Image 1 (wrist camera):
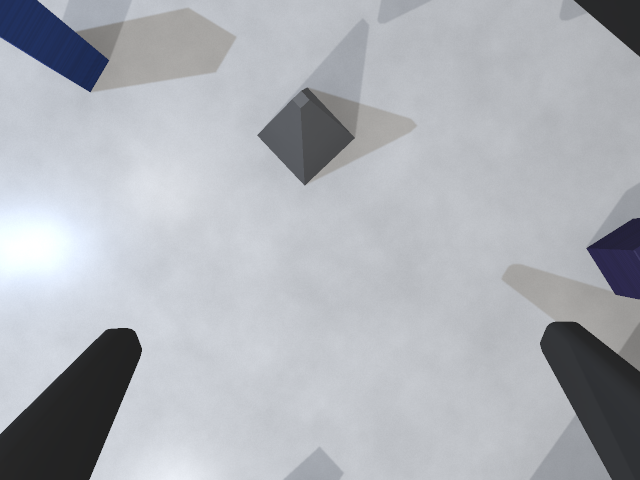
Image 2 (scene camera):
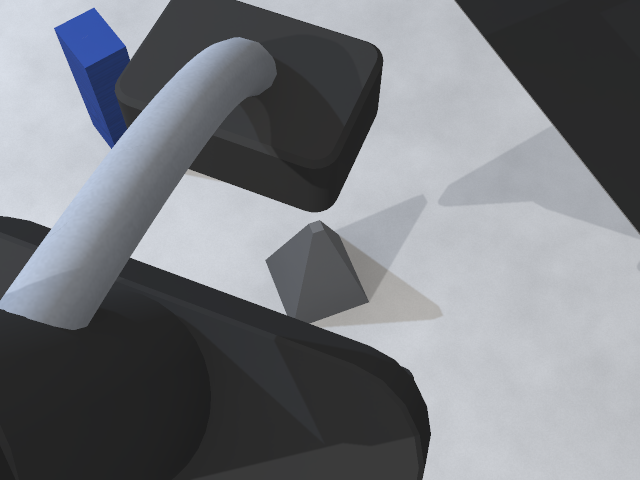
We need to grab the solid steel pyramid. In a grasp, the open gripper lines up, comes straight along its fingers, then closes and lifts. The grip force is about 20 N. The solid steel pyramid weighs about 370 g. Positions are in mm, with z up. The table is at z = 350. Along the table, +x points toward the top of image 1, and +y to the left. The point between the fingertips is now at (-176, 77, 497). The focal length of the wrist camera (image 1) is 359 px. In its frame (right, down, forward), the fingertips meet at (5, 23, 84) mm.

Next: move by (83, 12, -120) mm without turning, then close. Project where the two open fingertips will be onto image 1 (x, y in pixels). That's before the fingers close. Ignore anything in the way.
(224, 133) and (392, 130)

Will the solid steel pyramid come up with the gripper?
No

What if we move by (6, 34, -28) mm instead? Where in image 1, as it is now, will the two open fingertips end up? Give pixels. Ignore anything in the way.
(74, 296) and (379, 291)
